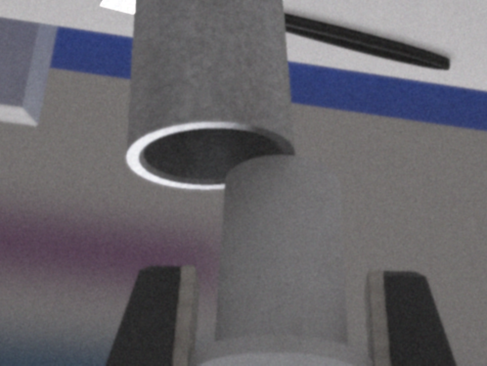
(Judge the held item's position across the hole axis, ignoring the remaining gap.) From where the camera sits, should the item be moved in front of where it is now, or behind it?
in front
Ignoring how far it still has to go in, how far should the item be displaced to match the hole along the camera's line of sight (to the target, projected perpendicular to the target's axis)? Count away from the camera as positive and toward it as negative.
-7.8 mm
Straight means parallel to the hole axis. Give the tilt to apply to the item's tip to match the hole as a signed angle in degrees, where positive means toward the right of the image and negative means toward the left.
-4°
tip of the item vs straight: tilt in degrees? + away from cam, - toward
+8°
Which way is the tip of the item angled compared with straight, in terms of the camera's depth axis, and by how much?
Away from the camera, 8°
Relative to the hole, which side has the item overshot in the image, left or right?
Right
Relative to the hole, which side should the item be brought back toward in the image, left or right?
Left
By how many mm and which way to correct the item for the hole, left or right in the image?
10.4 mm left
